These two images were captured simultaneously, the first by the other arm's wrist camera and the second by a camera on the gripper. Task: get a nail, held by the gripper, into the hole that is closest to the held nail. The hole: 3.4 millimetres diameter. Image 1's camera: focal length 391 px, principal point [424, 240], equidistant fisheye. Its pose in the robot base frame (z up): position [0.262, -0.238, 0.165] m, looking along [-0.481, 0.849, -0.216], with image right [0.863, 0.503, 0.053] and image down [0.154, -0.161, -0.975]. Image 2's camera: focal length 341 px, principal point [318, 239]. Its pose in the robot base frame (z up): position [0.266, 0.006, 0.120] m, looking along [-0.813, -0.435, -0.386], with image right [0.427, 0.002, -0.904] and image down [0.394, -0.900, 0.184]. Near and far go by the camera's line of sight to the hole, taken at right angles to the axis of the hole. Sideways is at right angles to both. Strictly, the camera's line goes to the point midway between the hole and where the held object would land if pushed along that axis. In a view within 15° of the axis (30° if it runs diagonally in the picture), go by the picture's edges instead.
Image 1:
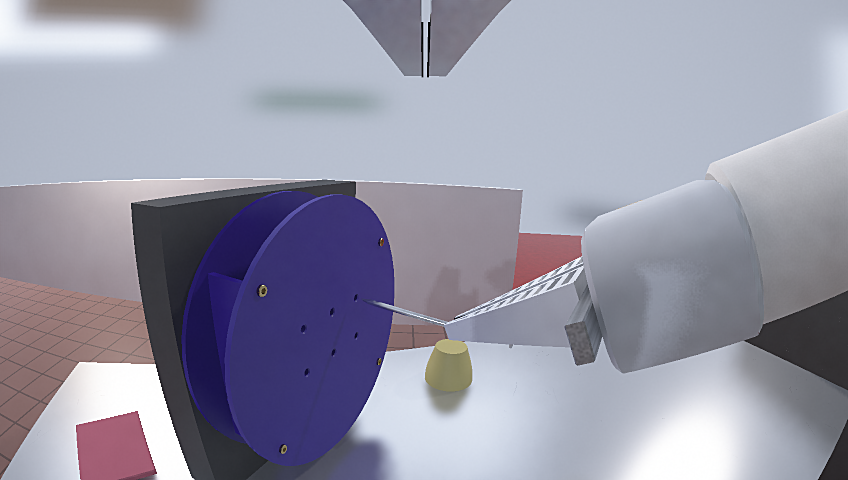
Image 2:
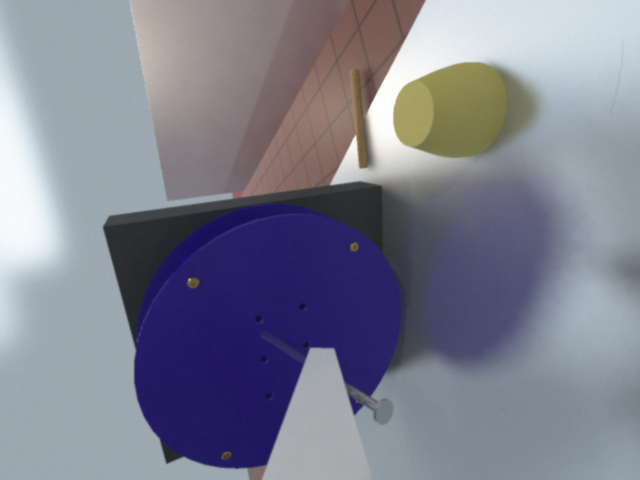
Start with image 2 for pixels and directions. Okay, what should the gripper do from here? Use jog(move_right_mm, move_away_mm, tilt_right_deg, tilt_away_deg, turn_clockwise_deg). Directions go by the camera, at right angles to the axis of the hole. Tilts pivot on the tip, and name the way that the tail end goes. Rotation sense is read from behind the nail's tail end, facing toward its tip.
jog(2.3, -2.4, -13, 7, 0)
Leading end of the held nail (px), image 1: [361, 299]
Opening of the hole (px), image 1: [356, 298]
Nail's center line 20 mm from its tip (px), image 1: [399, 310]
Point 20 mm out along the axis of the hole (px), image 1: [391, 305]
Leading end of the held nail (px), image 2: [259, 331]
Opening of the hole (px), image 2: [259, 319]
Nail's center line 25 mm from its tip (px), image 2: [286, 348]
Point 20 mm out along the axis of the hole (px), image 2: [272, 342]
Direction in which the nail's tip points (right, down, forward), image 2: [-0.55, -0.04, 0.83]
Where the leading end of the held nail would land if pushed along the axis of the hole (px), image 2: [257, 326]
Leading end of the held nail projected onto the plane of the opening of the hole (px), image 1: [353, 297]
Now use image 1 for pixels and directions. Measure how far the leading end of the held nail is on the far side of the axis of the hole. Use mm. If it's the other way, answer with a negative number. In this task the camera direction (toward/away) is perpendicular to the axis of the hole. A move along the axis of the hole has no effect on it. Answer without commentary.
-3
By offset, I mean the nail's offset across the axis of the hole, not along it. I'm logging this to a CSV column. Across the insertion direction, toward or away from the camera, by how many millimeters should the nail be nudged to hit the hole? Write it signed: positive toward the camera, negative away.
-3
